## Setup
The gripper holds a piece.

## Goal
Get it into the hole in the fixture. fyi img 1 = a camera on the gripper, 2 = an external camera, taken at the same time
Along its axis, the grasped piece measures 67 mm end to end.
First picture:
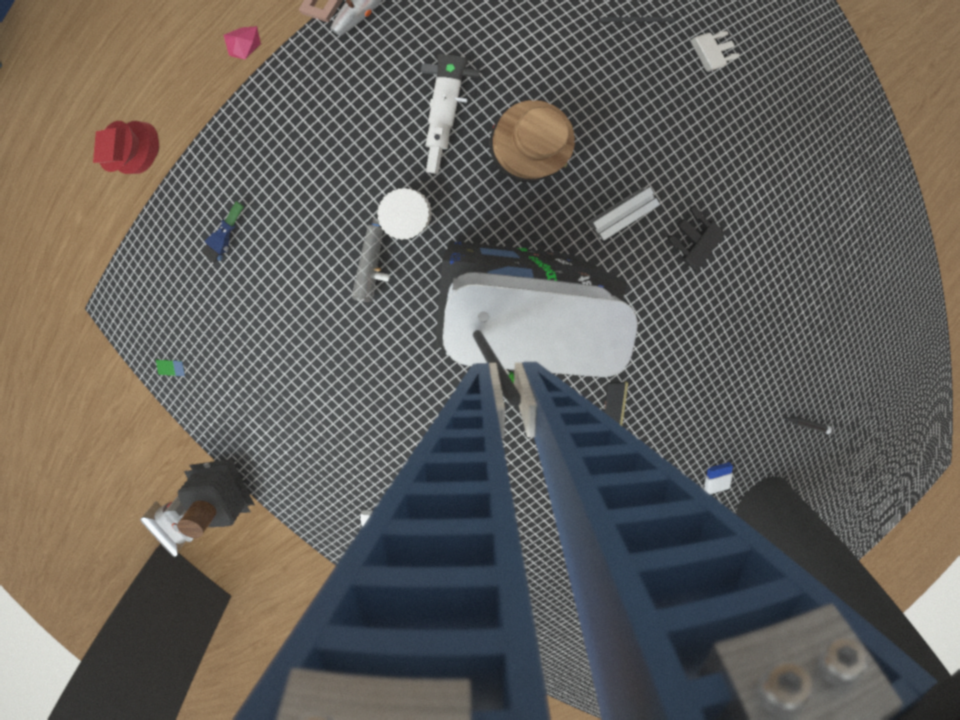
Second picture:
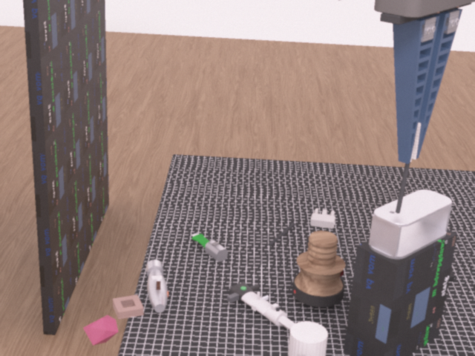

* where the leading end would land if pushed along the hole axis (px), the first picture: (476, 332)
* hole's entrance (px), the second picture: (392, 212)
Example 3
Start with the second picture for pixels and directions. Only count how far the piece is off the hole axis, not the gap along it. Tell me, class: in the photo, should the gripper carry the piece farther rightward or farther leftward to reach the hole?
It should carry it farther leftward.
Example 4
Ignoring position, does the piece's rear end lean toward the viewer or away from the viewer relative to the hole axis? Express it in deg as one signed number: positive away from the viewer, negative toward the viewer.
+7
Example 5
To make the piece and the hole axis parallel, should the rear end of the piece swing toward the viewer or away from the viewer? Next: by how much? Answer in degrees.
toward, 7°
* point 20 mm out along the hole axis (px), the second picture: (395, 191)
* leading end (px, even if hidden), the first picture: (477, 334)
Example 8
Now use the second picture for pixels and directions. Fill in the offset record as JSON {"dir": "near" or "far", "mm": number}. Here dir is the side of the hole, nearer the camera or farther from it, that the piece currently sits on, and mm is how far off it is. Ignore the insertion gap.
{"dir": "near", "mm": 5.4}
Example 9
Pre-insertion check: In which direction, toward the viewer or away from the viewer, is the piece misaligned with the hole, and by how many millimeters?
Toward the viewer, 5.4 mm
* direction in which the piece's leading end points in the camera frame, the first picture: [-0.17, -0.33, 0.93]
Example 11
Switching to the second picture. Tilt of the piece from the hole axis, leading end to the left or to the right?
left
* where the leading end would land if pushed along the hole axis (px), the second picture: (397, 215)
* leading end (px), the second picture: (397, 213)
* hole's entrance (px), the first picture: (483, 317)
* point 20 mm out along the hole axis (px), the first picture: (485, 330)
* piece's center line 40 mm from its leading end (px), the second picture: (406, 169)
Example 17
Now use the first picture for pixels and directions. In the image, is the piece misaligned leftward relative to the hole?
Yes
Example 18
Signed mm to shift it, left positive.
-3.5 mm
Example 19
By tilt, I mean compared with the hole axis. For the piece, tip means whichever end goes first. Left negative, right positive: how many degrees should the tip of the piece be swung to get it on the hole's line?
8°
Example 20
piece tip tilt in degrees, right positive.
-8
